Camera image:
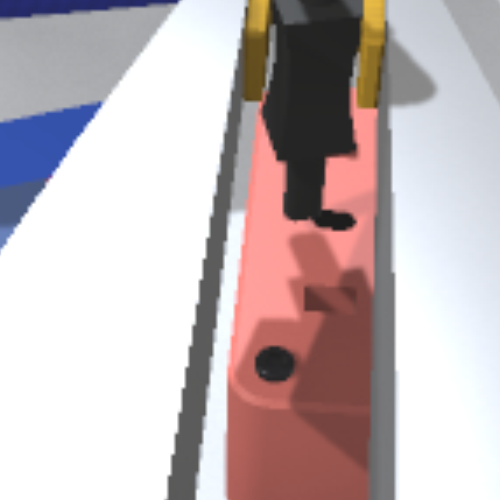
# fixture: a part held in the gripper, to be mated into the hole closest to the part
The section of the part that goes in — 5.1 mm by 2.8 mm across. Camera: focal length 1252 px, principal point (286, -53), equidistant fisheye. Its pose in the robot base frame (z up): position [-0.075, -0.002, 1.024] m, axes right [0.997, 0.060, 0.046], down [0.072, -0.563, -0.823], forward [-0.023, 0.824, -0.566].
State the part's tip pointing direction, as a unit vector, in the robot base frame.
[0.01, -0.02, -1.00]

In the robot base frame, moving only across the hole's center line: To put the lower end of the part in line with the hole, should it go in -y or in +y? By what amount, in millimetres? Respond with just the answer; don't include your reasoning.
2 mm +y

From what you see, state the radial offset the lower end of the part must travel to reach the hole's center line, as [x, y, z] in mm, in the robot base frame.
[4.2, 1.8, 0.0]

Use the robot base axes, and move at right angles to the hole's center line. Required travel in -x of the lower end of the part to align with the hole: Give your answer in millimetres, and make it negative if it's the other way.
-4

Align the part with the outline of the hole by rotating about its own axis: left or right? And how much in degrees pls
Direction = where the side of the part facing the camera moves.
Can't tell exactly from this view: somewhere between 39° left and 9° left. I'd look again from closer, or from another side.

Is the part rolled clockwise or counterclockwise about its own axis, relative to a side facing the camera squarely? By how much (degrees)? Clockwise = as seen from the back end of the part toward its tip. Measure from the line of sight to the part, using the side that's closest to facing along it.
Hard to tell from this view: somewhere between 13° counterclockwise and 43° counterclockwise. A closer look or another angle would help.

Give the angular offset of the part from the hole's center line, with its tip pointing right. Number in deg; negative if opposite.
0

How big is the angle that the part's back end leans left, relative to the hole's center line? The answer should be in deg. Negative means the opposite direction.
0

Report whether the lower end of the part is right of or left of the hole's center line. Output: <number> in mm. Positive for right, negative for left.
-4

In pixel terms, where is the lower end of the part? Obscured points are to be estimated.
(302, 212)

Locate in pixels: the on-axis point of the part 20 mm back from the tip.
(310, 94)

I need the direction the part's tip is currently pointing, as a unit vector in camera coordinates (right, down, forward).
[-0.04, 0.84, 0.54]

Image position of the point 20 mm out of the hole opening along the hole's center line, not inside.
(345, 107)

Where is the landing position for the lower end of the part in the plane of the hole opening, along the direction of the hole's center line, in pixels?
(301, 227)

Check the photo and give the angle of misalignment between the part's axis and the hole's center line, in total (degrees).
1
